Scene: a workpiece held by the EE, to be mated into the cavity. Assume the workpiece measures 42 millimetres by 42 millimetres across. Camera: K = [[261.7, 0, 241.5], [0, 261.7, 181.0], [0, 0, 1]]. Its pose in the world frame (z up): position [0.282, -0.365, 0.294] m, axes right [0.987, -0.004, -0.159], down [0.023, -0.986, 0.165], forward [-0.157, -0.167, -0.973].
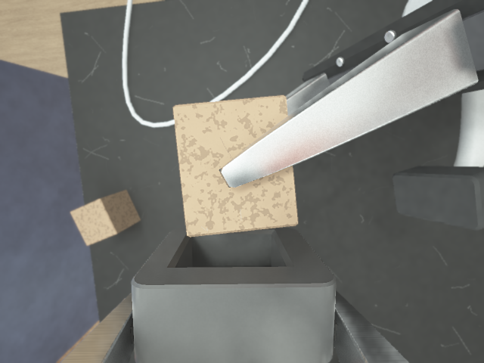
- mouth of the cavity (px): (231, 244)
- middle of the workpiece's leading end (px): (241, 221)
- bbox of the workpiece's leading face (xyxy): [190, 210, 295, 237]
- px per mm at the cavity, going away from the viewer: 0.8
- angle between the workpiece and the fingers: 65 deg
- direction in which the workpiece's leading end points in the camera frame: [0.10, 0.99, 0.04]
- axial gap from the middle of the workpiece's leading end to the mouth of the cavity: 11.6 mm
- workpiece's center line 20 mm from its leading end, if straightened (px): (241, 177)
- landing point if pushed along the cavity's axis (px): (241, 246)
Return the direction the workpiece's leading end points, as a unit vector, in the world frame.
[0.12, -0.99, 0.11]
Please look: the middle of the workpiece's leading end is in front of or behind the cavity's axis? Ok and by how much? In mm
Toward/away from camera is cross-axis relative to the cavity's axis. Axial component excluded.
1.8 mm in front
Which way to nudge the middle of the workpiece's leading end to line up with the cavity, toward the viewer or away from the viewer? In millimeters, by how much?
1.8 mm away
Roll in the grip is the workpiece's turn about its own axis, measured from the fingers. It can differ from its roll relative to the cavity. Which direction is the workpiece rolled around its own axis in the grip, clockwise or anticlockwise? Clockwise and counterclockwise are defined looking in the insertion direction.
clockwise
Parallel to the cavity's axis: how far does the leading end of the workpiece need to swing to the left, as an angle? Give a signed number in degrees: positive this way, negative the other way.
6
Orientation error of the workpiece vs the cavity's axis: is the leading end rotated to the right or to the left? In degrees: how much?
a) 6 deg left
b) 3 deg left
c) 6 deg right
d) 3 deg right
c
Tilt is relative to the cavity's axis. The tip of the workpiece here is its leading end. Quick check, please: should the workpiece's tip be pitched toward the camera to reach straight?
No
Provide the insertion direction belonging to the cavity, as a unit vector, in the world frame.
[0.00, -1.00, 0.06]
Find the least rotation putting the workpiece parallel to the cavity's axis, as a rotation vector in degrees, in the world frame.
[3, 0, -7]
